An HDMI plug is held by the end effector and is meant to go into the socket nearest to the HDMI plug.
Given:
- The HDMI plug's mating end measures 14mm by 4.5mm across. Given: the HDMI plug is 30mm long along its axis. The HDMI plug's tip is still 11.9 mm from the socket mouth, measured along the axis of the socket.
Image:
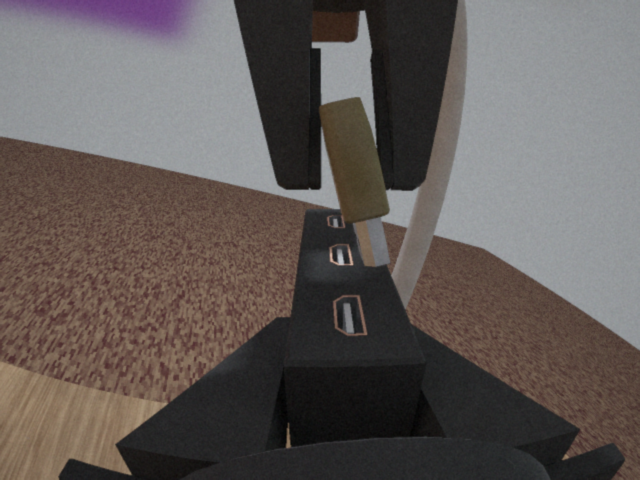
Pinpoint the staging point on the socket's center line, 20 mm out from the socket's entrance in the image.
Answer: [352, 220]
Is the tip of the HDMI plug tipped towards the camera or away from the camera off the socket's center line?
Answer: Towards
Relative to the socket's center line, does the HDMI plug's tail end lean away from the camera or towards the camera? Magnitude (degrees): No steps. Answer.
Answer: Away, 7.0 degrees
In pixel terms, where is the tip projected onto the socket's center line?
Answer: [350, 261]
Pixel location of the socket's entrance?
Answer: [348, 313]
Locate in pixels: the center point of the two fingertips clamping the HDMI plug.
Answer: [350, 187]
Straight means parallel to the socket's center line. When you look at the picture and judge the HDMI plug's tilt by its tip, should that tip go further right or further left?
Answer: The tip should go further left.
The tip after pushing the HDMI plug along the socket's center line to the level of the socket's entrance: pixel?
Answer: [369, 309]
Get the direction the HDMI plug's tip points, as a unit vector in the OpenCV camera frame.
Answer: [0.24, 0.95, 0.19]
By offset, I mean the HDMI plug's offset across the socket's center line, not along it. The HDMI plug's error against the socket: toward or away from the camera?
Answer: Away
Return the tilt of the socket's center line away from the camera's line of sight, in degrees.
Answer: 58.1 degrees
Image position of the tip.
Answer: [373, 257]
